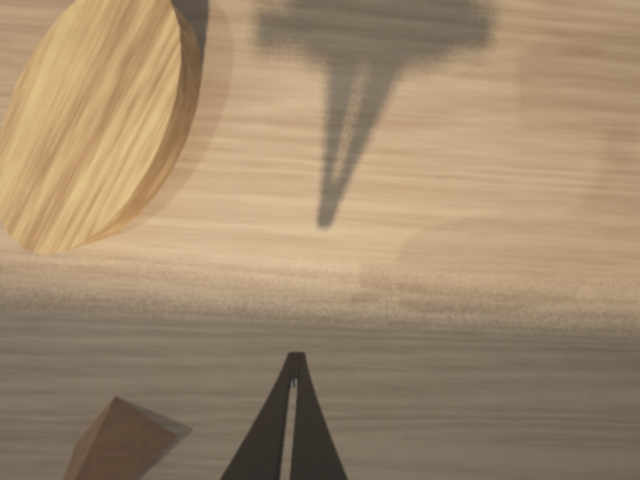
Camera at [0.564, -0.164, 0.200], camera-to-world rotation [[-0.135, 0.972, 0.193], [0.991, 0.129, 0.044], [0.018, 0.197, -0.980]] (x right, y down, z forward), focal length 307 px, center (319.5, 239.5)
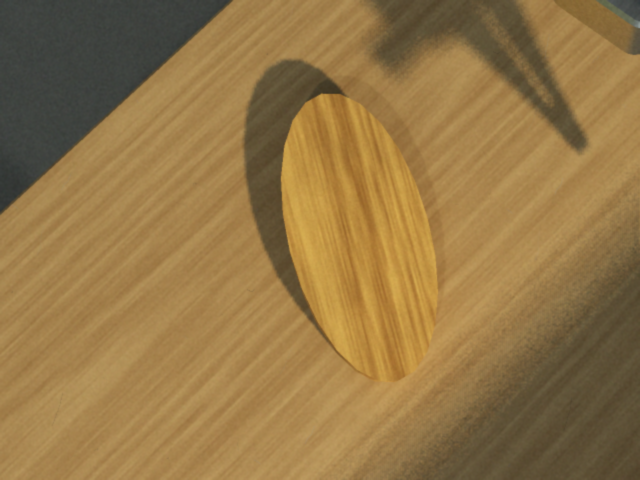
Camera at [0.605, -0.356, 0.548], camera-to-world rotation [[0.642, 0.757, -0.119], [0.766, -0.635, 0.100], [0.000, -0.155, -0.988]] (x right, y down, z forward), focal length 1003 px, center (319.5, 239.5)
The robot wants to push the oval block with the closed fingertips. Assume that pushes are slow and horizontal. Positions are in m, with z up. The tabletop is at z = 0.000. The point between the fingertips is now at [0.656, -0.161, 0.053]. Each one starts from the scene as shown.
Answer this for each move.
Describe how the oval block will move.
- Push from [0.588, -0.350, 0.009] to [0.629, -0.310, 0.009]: It slides, and turns counterclockwise by about 15° (seen from above).
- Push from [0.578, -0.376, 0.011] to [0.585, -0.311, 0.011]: It slides, and turns counterclockwise by about 15° (seen from above).
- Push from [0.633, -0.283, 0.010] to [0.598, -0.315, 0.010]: It slides, and turns clockwise by about 20° (seen from above).
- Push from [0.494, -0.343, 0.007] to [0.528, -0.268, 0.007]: It slides, and turns clockwise by about 30° (seen from above).
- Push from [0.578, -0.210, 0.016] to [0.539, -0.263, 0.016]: It slides, and turns counterclockwise by about 20° (seen from above).
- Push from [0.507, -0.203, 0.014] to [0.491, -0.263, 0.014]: It slides, and turns counterclockwise by about 15° (seen from above).
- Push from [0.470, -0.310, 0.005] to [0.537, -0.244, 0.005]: It slides, and turns clockwise by about 35° (seen from above).
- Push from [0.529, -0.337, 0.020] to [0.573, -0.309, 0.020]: It slides, and turns counterclockwise by about 20° (seen from above).
